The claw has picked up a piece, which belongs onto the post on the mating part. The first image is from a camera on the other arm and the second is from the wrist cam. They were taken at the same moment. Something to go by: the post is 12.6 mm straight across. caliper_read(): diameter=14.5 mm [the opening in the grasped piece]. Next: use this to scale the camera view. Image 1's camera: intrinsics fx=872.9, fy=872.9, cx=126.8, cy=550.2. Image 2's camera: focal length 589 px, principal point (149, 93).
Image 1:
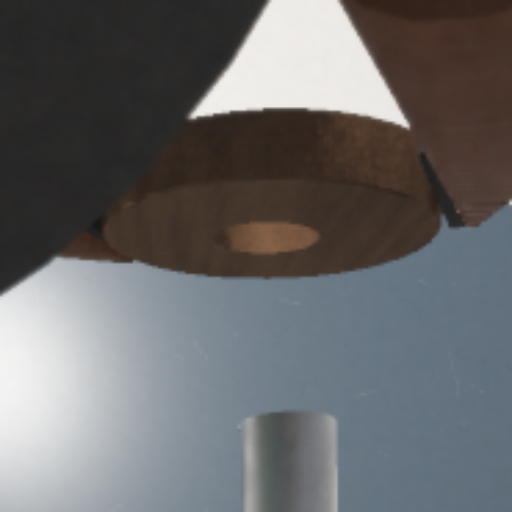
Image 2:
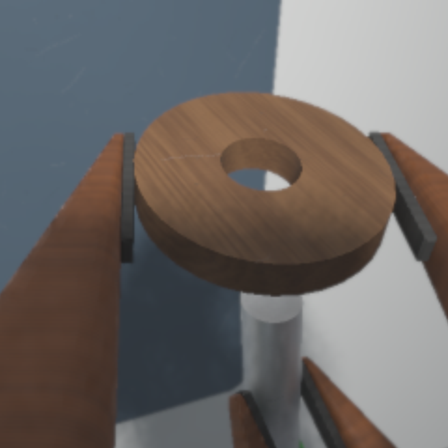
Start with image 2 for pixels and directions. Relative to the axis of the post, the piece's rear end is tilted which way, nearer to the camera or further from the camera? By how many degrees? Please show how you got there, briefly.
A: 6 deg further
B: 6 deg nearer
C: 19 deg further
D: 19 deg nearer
Leading end at (256, 194)
10 mm back along its center line: (262, 153)
If it were straight, that would be at (255, 148)
The difference has a component of 3.4 px nearer to the camera
At about 3.01 px/mm, that's 3.4 / 3.01 = 1.1 mm
Its rear end leans asin(1.1 / 10) = 6° that way, so its leading end points further from the camera
Final answer: B

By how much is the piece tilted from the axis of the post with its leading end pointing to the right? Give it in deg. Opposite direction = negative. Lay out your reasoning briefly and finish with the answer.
Leading end at (256, 194)
10 mm back along its center line: (262, 153)
If it were straight, that would be at (255, 148)
The difference has a component of 6.9 px to the right
At about 5.7 px/mm, that's 6.9 / 5.7 = 1.2 mm
Its rear end leans asin(1.2 / 10) = 7° that way, so its leading end points to the left
Final answer: -7
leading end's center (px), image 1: (266, 238)
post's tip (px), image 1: (287, 423)
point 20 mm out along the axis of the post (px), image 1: (284, 279)
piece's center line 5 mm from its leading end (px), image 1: (267, 201)
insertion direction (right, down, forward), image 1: [0.00, 1.00, -0.10]
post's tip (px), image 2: (271, 298)
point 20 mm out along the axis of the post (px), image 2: (270, 221)
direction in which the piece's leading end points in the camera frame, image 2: [-0.01, 0.83, 0.56]
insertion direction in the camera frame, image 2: [0.10, 0.89, 0.44]
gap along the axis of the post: 26.4 mm
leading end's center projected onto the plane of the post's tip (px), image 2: (258, 298)
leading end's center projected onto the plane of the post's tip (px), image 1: (269, 425)
